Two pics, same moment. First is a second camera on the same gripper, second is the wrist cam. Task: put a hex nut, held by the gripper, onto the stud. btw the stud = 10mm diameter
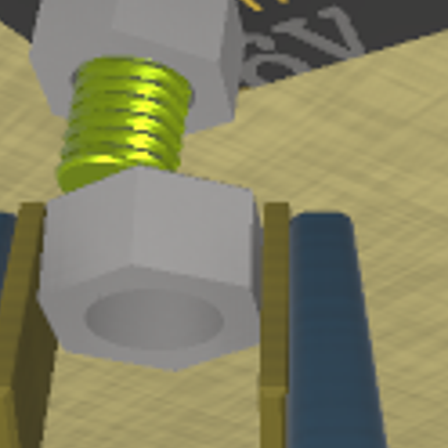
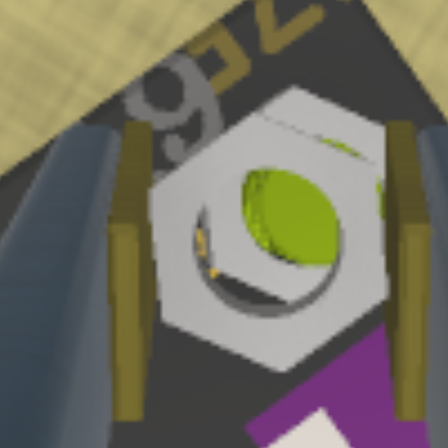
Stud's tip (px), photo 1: (114, 189)
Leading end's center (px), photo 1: (159, 222)
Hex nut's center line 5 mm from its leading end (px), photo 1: (156, 279)
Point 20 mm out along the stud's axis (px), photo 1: (70, 425)
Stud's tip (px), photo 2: (321, 203)
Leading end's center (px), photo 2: (268, 234)
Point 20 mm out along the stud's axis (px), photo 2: (359, 210)
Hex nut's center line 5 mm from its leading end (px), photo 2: (268, 239)
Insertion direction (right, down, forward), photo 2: [-0.10, -0.03, 0.99]
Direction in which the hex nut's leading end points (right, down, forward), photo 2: [0.00, -0.06, 1.00]
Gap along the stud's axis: 0.4 cm
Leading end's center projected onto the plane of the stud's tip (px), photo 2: (263, 233)
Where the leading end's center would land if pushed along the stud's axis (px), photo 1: (166, 181)
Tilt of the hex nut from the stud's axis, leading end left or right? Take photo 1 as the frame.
Left
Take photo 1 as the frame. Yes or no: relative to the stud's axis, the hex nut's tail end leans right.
Yes
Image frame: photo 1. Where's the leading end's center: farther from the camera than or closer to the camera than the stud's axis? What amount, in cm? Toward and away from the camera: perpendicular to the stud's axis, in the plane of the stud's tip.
Closer, 0.3 cm
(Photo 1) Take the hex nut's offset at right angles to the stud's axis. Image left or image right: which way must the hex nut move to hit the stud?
Image left
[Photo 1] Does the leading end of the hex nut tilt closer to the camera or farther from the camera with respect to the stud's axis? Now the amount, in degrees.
Farther, 3°
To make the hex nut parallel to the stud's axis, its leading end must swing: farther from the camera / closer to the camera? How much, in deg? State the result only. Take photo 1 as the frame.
Closer, 3°
